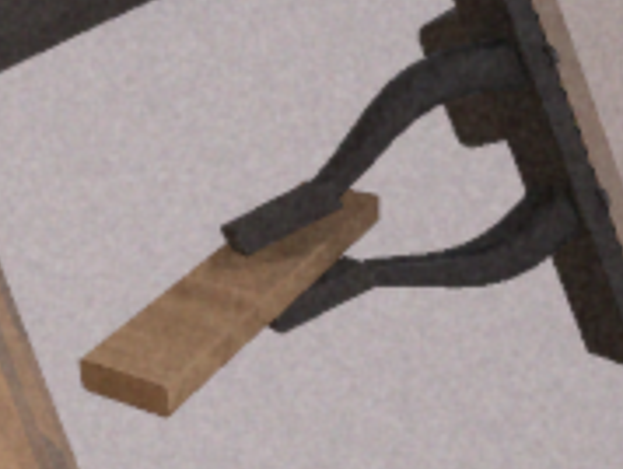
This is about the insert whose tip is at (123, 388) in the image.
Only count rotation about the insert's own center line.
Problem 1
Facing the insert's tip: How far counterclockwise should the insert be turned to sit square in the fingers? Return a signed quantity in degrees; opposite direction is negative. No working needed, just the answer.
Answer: 26

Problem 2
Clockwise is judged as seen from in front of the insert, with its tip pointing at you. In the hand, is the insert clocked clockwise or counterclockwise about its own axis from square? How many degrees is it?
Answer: 26° clockwise

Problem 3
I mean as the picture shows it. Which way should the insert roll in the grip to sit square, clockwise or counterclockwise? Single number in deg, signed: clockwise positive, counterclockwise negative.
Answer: -26
